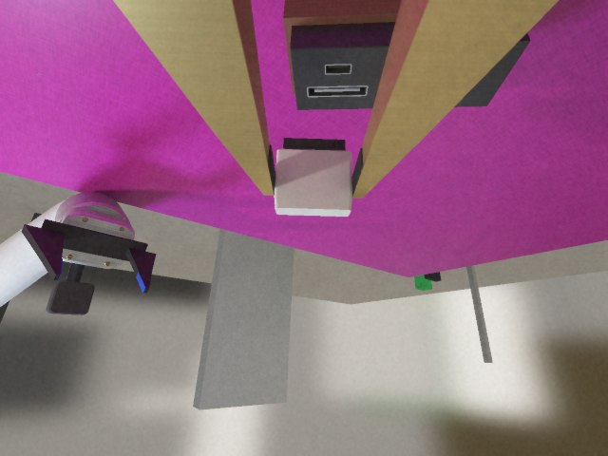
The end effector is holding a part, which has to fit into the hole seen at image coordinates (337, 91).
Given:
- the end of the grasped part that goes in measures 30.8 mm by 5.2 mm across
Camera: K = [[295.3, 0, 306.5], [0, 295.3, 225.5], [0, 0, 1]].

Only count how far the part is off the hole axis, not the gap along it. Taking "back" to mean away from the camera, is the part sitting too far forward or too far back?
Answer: too far back
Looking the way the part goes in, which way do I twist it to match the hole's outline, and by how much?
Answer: Counterclockwise, 4°
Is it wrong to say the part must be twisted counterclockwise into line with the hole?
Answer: No
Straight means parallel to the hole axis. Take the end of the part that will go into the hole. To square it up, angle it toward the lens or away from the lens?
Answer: Away from the lens
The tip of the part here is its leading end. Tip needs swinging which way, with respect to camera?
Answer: Away from the camera.
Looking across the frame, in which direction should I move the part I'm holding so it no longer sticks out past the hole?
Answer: To the right.
